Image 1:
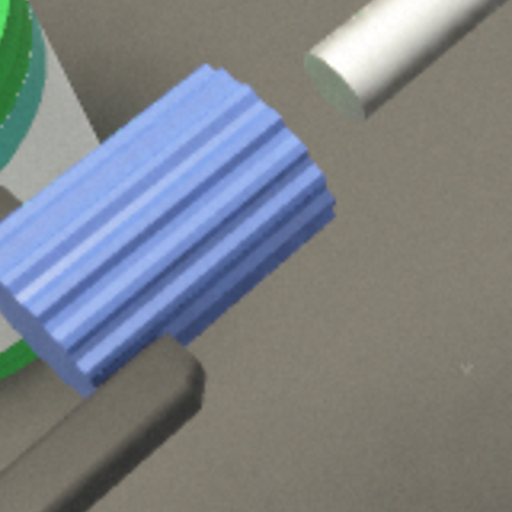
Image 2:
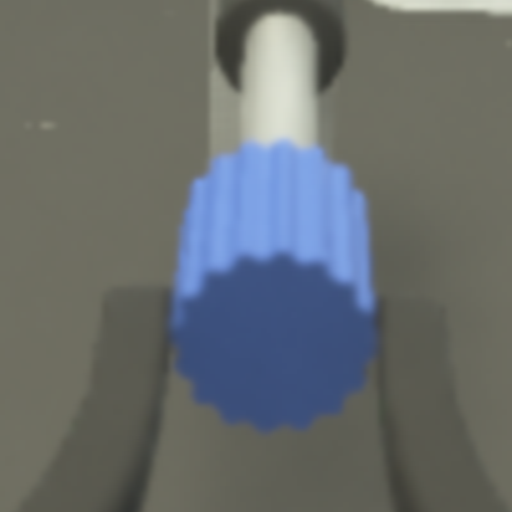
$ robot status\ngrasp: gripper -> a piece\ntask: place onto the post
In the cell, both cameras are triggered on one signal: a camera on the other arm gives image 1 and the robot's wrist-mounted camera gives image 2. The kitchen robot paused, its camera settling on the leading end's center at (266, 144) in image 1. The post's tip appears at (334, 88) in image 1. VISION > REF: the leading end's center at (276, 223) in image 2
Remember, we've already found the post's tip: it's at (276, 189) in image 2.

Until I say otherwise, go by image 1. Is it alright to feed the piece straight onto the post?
Yes. It's lined up and straight, so slide it straight on.
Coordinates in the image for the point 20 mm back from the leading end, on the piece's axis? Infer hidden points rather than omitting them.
(68, 307)
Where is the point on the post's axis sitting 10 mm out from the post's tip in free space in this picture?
(242, 163)
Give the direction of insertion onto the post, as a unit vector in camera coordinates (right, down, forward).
[0.65, -0.62, 0.44]
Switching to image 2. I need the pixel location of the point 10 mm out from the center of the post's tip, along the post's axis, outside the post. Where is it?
(275, 235)
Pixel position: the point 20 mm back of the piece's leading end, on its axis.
(274, 325)
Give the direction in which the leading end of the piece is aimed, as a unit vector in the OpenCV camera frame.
[0.01, -0.42, 0.91]
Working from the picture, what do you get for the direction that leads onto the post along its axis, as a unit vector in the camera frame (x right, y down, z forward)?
[0.01, -0.43, 0.90]
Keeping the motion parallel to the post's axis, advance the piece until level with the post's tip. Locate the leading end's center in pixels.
(276, 189)
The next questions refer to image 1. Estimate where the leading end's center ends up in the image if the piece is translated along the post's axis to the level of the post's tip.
(334, 88)
